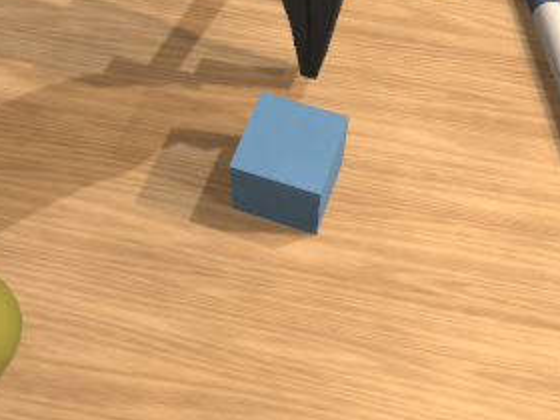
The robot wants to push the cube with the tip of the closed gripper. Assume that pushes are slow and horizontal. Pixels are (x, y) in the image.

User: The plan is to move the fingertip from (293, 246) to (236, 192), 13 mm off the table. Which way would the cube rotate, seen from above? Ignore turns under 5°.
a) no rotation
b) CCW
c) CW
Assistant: c
